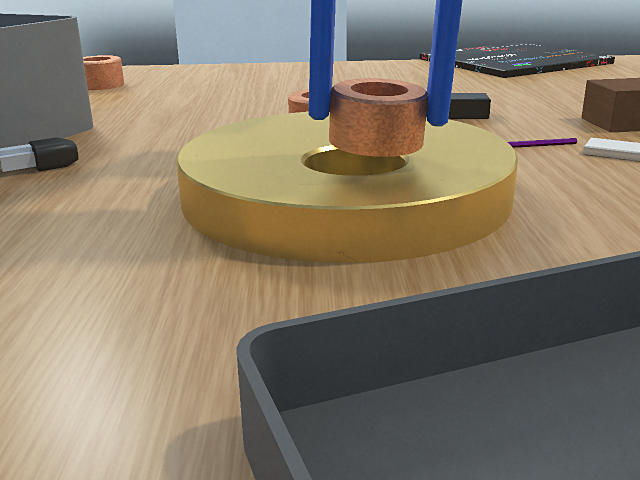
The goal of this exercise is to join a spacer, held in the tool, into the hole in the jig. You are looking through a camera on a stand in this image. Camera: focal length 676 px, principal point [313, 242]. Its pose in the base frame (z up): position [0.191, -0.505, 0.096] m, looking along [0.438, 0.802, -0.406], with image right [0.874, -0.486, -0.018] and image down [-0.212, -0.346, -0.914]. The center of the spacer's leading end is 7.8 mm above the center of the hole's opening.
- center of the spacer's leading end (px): [375, 140]
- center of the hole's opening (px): [354, 158]
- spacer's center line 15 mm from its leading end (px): [378, 101]
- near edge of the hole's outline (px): [353, 174]
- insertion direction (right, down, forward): [0.02, 0.91, 0.41]
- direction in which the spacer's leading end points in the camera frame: [-0.03, 0.89, 0.45]
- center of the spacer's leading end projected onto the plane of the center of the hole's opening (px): [375, 160]

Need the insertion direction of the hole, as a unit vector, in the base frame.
[0.00, 0.00, -1.00]

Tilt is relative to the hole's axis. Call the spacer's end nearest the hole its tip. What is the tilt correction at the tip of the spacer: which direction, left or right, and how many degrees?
Right, 2.8°

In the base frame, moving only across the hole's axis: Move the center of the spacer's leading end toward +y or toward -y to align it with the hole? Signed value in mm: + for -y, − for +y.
-6.8

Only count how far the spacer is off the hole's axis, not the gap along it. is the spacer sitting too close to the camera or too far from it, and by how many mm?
too close to the camera, 2.9 mm

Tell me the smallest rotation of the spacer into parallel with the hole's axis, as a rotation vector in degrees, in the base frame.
[-4, -1, 0]

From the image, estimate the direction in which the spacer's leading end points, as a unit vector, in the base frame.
[-0.02, 0.06, -1.00]

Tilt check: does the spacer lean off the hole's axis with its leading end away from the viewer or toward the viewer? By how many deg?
away, 2.6°

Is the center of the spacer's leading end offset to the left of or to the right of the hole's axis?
right

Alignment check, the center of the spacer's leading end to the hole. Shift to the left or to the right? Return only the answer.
left
